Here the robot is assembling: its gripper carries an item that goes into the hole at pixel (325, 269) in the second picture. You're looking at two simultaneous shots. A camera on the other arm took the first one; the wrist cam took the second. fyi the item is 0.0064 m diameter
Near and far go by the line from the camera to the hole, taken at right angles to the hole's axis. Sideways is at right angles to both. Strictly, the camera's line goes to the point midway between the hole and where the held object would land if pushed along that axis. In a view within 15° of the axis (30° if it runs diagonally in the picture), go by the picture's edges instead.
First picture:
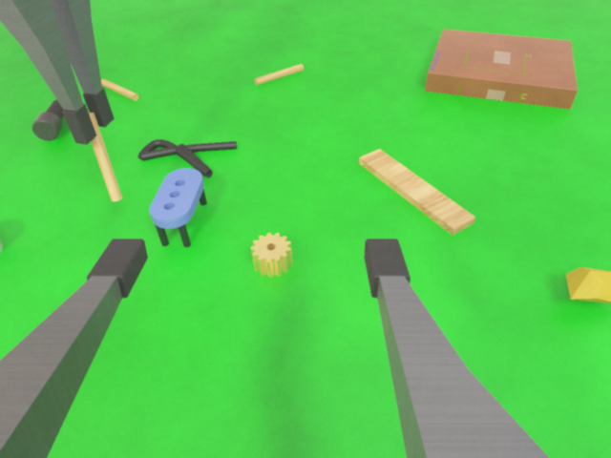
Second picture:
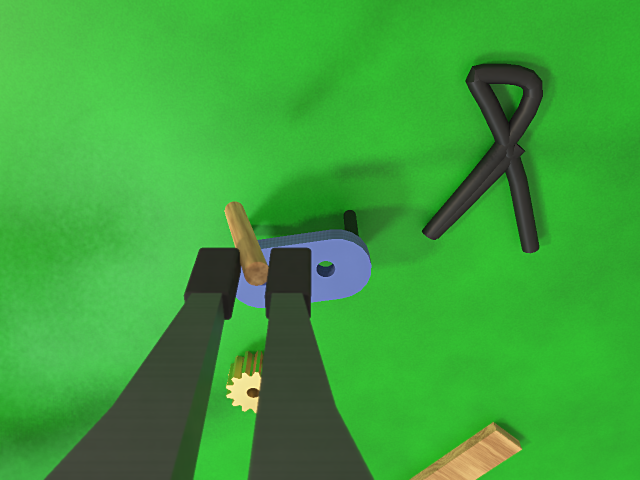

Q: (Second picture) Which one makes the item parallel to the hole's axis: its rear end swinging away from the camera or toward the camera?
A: Away
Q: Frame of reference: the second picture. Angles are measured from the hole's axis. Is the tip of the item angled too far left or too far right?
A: Too far left
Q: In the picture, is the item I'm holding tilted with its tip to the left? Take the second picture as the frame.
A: Yes
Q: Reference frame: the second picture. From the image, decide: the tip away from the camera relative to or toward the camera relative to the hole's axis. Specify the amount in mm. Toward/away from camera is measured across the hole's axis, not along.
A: Toward, 22.9 mm
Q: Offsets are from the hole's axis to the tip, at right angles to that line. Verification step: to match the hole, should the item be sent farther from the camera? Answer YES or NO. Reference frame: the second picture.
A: YES
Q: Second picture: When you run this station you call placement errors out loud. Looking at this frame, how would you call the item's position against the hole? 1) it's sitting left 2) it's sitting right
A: 1
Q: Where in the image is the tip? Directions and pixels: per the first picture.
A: [117, 199]
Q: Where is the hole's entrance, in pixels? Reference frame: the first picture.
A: [180, 183]
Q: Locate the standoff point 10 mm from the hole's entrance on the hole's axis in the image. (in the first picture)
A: [176, 170]
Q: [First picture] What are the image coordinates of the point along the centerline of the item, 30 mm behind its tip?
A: [101, 153]
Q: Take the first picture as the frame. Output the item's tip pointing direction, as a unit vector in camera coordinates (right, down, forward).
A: [0.13, 0.88, 0.47]
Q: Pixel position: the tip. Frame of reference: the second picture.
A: [234, 210]
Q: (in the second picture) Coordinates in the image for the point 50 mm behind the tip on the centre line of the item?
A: [255, 268]
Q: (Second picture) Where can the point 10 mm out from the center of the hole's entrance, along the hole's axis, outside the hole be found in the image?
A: [326, 284]
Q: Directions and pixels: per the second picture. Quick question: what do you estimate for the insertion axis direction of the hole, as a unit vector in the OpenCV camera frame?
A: [0.00, -0.49, 0.87]
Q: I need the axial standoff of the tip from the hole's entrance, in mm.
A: 6.2 mm
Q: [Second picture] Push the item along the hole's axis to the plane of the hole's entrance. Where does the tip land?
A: [236, 202]
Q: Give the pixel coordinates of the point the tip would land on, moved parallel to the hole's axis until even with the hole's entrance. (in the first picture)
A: [120, 206]
